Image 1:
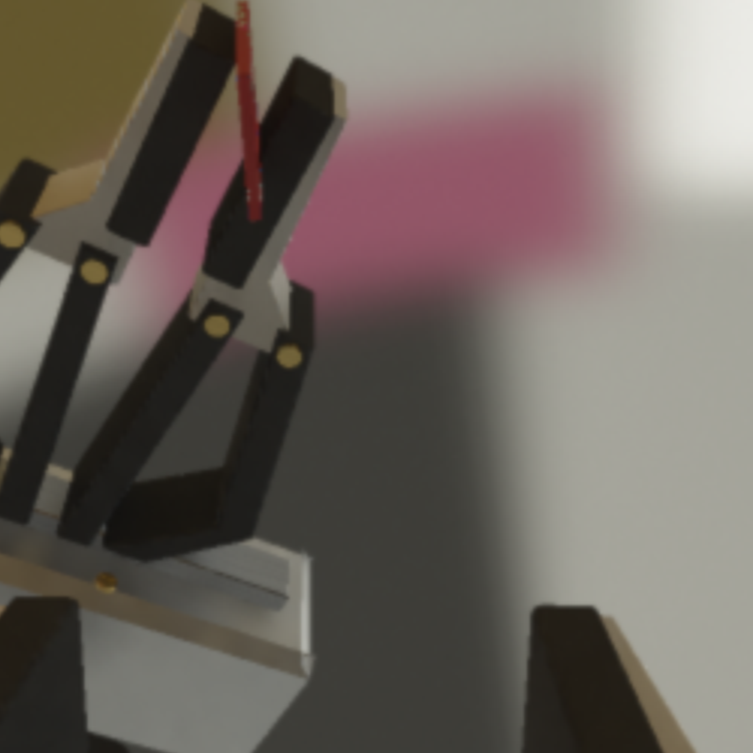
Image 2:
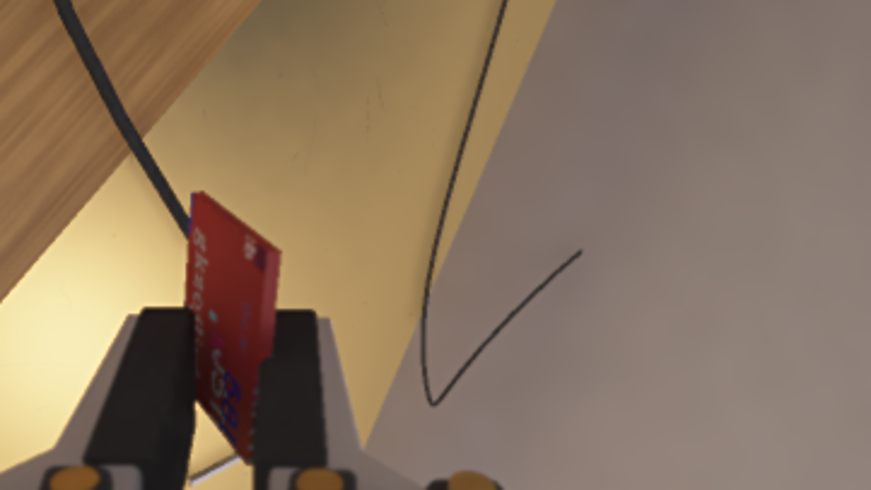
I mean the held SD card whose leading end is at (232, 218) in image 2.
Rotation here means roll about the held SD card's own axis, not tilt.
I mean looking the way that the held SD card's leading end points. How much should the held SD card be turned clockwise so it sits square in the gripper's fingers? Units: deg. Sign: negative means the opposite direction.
-30
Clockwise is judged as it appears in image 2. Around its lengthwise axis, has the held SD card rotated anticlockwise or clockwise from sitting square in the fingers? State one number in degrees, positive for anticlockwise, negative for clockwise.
+30
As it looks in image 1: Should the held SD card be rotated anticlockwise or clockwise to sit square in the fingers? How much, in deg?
Clockwise, 30°
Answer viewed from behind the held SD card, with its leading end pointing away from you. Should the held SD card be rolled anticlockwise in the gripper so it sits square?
Yes
